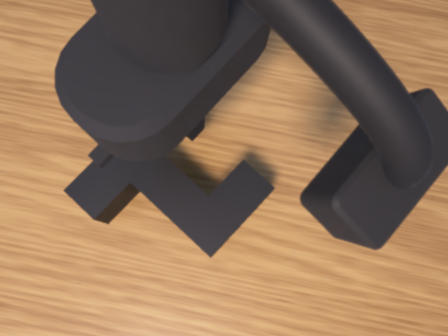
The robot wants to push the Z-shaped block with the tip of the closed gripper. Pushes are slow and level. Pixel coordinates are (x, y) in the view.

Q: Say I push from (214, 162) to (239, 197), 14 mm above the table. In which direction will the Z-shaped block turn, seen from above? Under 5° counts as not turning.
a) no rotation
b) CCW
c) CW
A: c
